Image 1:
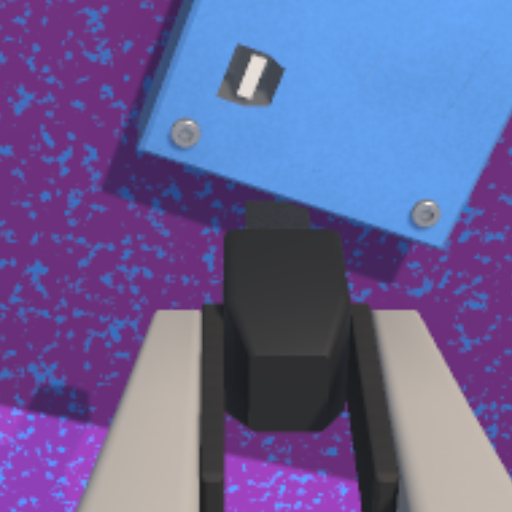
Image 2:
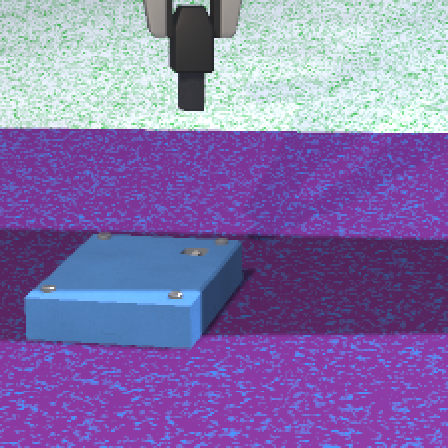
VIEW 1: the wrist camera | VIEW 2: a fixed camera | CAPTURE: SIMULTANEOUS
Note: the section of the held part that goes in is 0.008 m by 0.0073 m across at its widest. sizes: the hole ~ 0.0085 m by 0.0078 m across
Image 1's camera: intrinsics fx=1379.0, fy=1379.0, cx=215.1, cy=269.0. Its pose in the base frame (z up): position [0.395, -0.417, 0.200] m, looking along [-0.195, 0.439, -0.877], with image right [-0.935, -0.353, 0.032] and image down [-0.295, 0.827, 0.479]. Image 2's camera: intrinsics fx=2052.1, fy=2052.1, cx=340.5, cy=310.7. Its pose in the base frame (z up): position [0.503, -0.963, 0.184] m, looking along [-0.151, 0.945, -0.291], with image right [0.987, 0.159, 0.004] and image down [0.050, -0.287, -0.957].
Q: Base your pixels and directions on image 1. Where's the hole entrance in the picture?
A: (252, 79)
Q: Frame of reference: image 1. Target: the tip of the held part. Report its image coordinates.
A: (276, 230)
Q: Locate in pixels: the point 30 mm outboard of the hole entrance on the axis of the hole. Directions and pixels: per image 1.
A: (265, 165)
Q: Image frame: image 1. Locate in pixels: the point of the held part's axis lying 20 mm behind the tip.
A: (283, 327)
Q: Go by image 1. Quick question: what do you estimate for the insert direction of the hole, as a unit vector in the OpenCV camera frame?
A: [-0.03, -0.48, 0.88]
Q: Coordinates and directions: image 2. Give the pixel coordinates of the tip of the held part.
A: (191, 109)
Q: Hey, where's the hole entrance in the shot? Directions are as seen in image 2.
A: (195, 251)
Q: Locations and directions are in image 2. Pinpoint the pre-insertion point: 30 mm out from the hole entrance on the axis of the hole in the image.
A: (193, 158)
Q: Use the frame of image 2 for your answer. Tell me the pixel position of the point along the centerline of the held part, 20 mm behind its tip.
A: (191, 44)
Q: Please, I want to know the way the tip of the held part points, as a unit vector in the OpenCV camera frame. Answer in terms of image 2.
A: [-0.03, 0.97, 0.24]
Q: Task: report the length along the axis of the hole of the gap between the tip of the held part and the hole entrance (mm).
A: 45.2
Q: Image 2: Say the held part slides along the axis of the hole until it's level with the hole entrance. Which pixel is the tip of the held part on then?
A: (193, 250)
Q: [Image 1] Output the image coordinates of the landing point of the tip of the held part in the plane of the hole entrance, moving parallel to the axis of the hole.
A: (254, 87)
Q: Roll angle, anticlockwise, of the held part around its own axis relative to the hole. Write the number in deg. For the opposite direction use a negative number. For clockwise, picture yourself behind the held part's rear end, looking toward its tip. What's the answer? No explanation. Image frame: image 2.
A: 21
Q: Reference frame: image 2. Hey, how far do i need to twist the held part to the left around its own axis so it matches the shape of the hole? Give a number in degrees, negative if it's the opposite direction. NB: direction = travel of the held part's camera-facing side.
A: 21
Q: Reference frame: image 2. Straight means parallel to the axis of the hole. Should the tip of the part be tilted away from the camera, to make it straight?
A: Yes
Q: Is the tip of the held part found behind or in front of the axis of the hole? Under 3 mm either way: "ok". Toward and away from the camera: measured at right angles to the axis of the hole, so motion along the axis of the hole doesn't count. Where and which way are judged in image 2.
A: ok
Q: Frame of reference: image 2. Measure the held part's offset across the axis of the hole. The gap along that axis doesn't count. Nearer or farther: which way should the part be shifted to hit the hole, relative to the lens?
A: Nearer
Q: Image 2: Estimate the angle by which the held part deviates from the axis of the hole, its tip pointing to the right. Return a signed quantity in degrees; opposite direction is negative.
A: -1
